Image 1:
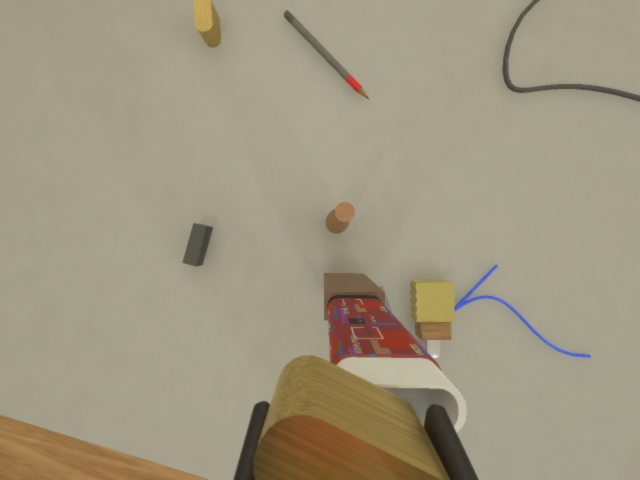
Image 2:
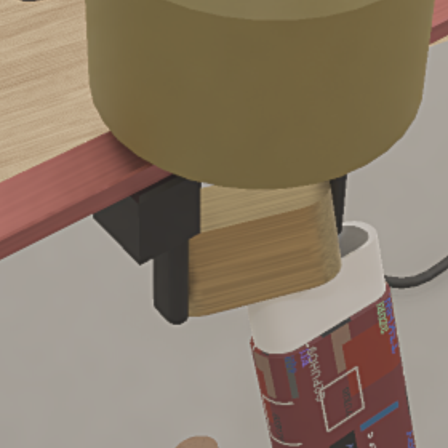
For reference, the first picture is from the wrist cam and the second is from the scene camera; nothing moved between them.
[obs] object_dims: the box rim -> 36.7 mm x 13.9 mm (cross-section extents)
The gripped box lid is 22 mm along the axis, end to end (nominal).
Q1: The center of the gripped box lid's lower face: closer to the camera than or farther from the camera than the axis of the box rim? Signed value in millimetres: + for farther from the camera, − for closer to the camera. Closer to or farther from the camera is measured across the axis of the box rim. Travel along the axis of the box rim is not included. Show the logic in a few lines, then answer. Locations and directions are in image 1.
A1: Image 1: leading end at [346, 407], box rim at [400, 409]
Image 2: leading end at [254, 280], box rim at [310, 258]
Let g be the gap along the axis, d the offset away from image 1's camera, and s the offset to the right in image 1
s ≈ -14.3 mm
In image 1 it looks -5.3 mm out along the axis: 0.59 g + 0.8 d + 0.11 s = -5.3
In image 2 it looks -2.5 mm out along the axis: 0.85 g - 0.35 d + 0.4 s = -2.5
Solving: g = 1.4 mm, d = -5.7 mm
Answer: -5.7

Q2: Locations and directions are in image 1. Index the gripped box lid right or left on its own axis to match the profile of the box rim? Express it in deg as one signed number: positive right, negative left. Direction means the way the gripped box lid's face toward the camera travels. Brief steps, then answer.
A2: Across its leading end, its midline runs from [280, 374] to [414, 440]
Matched to the box rim, that would run from [272, 405] to [421, 408]
So it's rolled about 26° right
Answer: -26

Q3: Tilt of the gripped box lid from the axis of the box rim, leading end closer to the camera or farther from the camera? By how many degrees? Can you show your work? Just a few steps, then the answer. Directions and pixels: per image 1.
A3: Leading end at [346, 407]
10 mm back along its center line: [350, 437]
If it were straight, that would be at [350, 436]
The difference has a component of 1.7 px farther from the camera
At about 4.35 px/mm, that's 1.7 / 4.35 = 0.4 mm
Its tail end leans asin(0.4 / 10) = 2° that way, so its leading end points closer to the camera
Answer: Closer, 2 deg

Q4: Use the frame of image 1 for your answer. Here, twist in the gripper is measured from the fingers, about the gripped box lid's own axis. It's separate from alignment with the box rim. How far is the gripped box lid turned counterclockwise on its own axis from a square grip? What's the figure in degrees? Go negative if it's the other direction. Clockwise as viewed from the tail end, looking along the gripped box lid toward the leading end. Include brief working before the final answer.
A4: Across its leading end, its midline runs from [280, 374] to [414, 440]
Square in the fingers, that would run from [272, 405] to [421, 408]
So it's rolled about 26° clockwise
Answer: -26
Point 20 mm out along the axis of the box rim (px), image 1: [431, 478]
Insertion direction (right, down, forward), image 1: [0.02, 0.04, 1.00]
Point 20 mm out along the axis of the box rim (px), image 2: [297, 186]
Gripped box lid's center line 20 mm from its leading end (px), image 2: [241, 208]
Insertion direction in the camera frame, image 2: [0.10, 0.89, 0.44]
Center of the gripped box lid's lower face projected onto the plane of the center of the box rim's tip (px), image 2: [255, 285]
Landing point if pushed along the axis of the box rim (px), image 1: [346, 403]

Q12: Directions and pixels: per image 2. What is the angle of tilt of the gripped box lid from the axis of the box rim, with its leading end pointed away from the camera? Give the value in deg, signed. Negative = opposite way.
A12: +2
